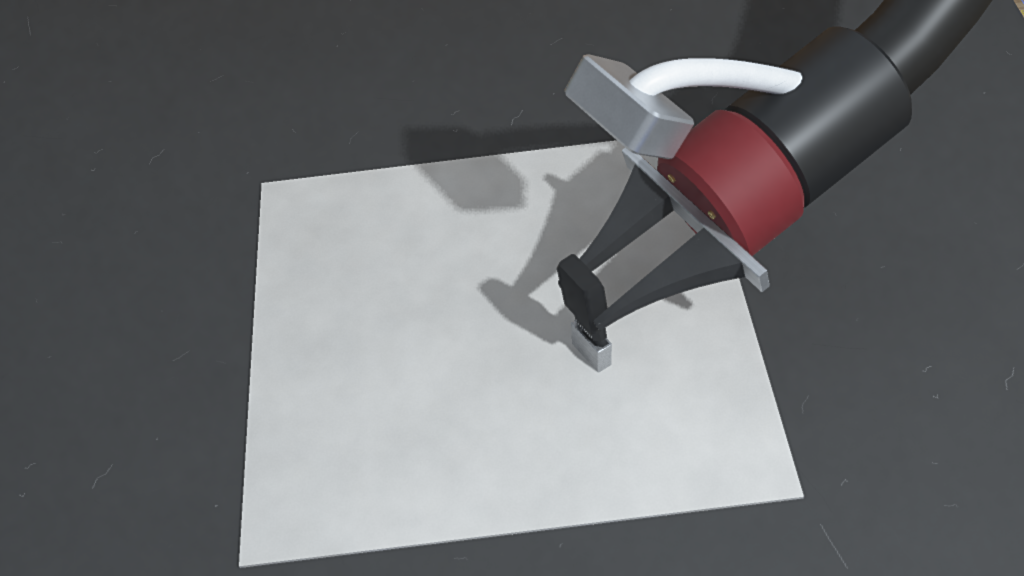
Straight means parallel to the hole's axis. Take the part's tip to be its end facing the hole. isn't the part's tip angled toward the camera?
no
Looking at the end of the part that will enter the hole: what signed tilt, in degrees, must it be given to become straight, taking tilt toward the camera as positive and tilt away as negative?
3°
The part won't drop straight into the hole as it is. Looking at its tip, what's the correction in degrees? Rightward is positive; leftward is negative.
-5°
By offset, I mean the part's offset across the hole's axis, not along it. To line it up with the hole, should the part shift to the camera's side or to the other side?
the camera's side
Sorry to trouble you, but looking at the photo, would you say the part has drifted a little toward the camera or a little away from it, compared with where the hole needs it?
away
